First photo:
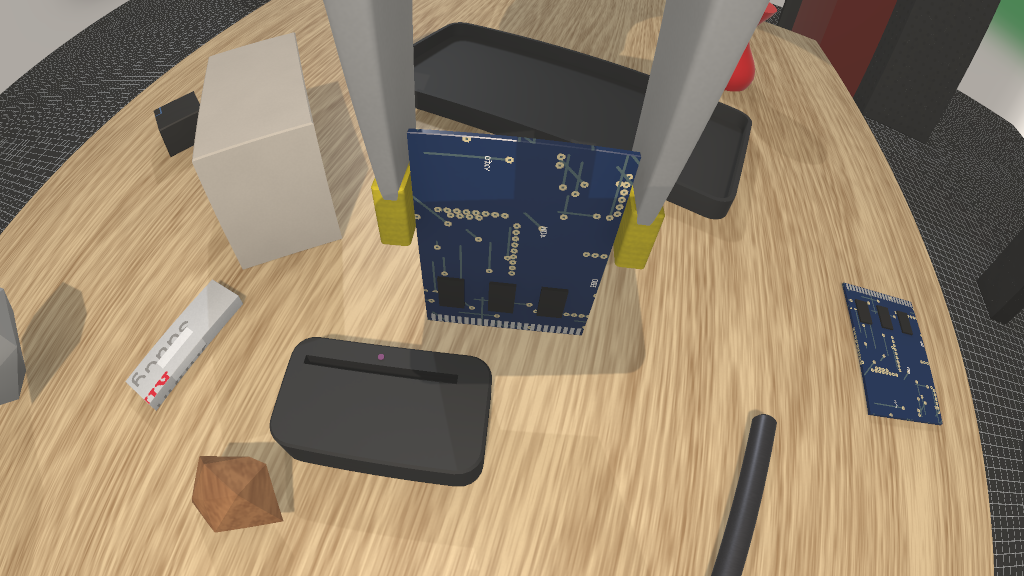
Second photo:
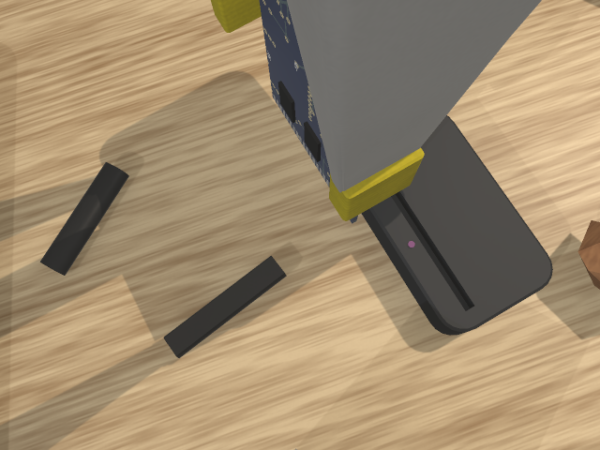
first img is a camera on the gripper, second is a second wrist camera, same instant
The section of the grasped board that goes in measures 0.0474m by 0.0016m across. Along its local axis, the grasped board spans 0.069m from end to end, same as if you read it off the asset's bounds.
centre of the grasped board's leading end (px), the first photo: (504, 326)
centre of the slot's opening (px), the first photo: (378, 369)
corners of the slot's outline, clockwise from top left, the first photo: (306, 354), (458, 374), (456, 384), (303, 363)
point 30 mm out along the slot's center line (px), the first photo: (359, 313)
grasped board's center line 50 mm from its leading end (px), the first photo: (517, 206)
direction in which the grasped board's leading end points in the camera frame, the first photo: [-0.07, 0.60, 0.80]
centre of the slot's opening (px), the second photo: (423, 237)
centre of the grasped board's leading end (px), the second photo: (313, 157)
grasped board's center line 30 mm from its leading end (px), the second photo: (313, 112)
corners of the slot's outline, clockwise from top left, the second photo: (376, 173), (384, 168), (474, 305), (465, 311)
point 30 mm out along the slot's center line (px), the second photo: (444, 209)
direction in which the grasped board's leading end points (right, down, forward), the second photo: [0.03, 0.27, 0.96]
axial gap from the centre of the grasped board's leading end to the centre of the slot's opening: 5.9 mm
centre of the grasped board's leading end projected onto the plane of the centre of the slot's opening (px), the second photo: (313, 164)
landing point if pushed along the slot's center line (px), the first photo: (503, 336)
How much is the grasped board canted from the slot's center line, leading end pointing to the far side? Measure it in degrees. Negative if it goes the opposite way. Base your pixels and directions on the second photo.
-1
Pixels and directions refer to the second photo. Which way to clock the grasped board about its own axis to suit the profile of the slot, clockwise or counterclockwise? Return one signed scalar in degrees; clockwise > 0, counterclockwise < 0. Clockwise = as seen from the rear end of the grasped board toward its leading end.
0
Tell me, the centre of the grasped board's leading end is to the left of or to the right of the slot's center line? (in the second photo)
left
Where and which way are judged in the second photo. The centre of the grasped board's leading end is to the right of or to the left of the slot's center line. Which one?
left
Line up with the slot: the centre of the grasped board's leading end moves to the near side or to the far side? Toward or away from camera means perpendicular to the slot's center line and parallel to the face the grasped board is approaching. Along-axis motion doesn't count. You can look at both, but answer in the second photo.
near side
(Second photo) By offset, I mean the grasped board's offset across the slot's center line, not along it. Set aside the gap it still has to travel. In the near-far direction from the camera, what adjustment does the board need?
Move it nearer the camera.
